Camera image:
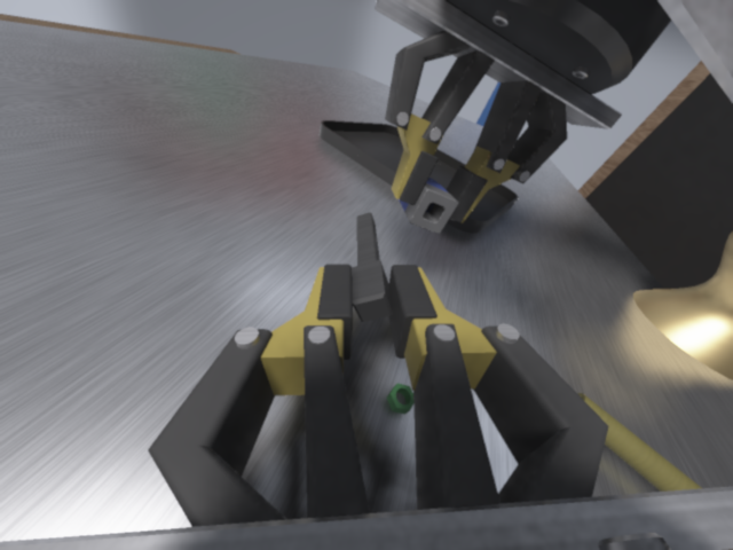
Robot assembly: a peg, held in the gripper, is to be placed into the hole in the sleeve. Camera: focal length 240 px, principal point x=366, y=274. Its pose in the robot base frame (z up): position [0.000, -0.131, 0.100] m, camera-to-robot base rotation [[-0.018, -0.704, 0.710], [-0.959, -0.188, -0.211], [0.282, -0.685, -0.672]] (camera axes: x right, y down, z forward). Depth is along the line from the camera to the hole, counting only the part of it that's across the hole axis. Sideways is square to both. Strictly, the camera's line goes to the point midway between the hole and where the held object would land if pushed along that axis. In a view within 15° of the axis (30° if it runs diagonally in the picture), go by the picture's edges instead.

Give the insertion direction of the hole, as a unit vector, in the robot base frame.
[0.99, 0.00, -0.15]

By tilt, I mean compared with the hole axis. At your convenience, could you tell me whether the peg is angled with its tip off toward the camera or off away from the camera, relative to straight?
Toward

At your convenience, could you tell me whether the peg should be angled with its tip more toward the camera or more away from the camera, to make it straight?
Away

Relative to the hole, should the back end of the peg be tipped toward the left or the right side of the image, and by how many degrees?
Toward the right side, 3 degrees

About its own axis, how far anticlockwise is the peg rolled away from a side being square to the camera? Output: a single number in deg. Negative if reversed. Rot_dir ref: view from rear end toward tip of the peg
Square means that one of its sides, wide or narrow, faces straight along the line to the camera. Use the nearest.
14

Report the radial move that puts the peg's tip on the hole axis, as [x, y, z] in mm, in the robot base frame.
[1.7, -31.7, 11.2]

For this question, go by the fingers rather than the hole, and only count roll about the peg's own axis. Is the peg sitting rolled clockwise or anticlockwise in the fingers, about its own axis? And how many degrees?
21 deg anticlockwise

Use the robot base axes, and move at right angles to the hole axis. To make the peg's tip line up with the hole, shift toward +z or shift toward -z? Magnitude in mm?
11 mm +z
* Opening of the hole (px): x=433, y=213
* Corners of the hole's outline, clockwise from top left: x=430, y=201, x=446, y=208, x=436, y=223, x=421, y=217
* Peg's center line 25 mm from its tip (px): x=368, y=250
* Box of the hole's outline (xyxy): [421, 201, 446, 223]
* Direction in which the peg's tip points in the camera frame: [-0.04, -0.65, 0.76]
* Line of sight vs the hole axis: 29 deg
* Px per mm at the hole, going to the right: 2.1
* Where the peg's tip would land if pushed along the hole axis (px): x=365, y=218
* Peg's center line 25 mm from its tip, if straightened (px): x=369, y=246
